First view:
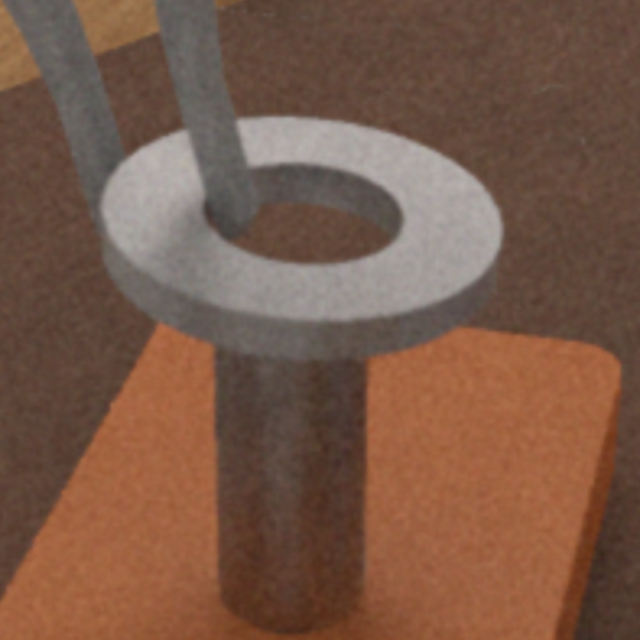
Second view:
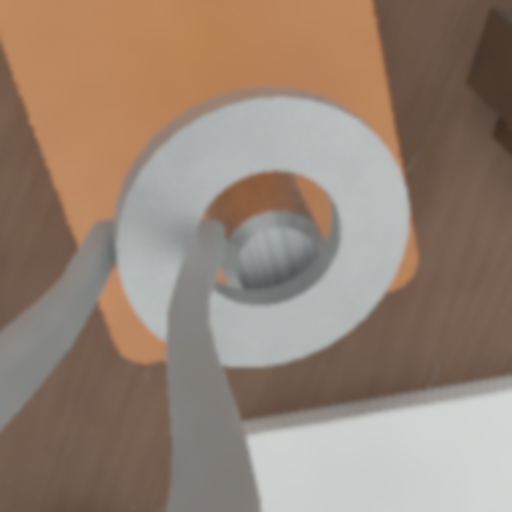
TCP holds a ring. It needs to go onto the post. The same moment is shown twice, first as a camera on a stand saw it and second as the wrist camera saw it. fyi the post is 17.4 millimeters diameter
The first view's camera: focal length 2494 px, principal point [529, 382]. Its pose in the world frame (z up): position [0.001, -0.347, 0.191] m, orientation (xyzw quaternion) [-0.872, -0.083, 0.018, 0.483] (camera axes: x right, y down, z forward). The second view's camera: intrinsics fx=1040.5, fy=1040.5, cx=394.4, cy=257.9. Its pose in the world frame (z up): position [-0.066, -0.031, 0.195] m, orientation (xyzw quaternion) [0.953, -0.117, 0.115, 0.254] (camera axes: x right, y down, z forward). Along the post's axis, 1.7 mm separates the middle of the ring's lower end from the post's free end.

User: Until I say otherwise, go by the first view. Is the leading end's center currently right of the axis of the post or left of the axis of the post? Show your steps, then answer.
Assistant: Leading end at [301, 252], post at [290, 304]
Gap along the axis ≈ 1.7 mm
Pushed straight on, it lands at [301, 266]
Its miss has a component of 10.4 px right
Scale that way ≈ 8.91 px/mm
Offset = 10.4 / 8.91 = 1.2 mm
Answer: Right
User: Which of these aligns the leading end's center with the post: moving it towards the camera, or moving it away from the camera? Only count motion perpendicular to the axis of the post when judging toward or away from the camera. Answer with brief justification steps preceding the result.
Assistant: The first view: leading end at [301, 252], post at [290, 304]
The second view: leading end at [261, 225], post at [277, 265]
Let g be the gap along the axis, d the offset away from the first view's camera, and s the offset to the right in the first view
s ≈ 1.2 mm
In the first view it looks 5.9 mm out along the axis: 0.86 g + 0.51 d = 5.9
In the second view it looks -6.7 mm out along the axis: 0.5 g - 0.86 d - 0.12 s = -6.7
Solving: g = 1.7 mm, d = 8.6 mm
Answer: Towards
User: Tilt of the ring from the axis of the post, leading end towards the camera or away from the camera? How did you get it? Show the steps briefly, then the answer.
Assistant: Leading end at [301, 252]
10 mm back along its center line: [306, 176]
If it were straight, that would be at [301, 174]
The difference has a component of 1.3 px towards the camera
At about 4.17 px/mm, that's 1.3 / 4.17 = 0.3 mm
Its tail end leans asin(0.3 / 10) = 2° that way, so its leading end points away from the camera
Answer: Away
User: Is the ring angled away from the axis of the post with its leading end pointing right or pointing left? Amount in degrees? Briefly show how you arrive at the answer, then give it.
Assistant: Leading end at [301, 252]
10 mm back along its center line: [306, 176]
If it were straight, that would be at [301, 174]
The difference has a component of 5.8 px right
At about 8.99 px/mm, that's 5.8 / 8.99 = 0.6 mm
Its tail end leans asin(0.6 / 10) = 3° that way, so its leading end points left
Answer: 3° left
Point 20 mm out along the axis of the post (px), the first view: [290, 143]
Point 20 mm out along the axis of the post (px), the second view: [302, 329]
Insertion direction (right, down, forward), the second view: [-0.28, -0.46, 0.84]
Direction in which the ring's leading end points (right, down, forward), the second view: [-0.35, -0.45, 0.82]
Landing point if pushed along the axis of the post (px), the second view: [259, 220]
